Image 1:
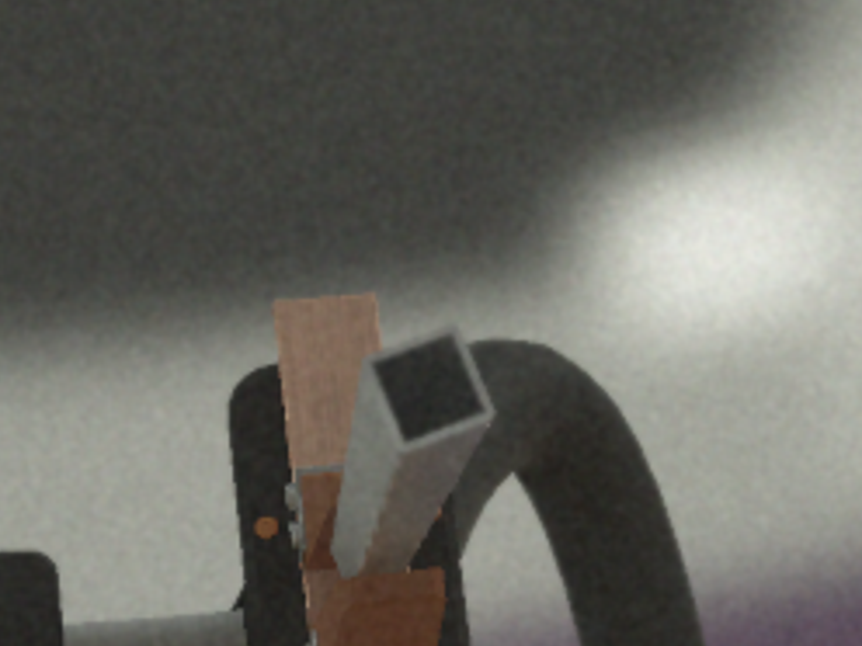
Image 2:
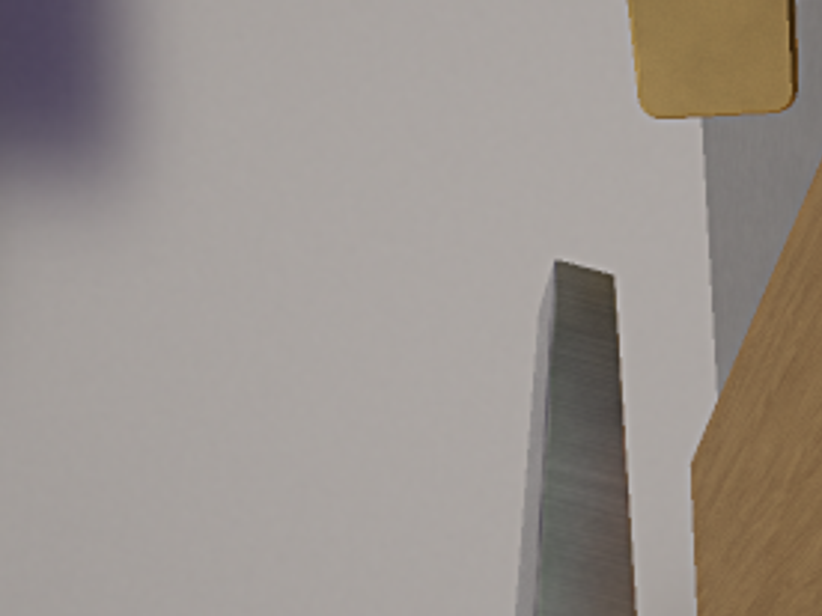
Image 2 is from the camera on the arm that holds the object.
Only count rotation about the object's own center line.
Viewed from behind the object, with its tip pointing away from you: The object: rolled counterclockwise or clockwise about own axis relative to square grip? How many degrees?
clockwise, 16 degrees
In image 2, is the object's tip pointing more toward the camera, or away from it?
away
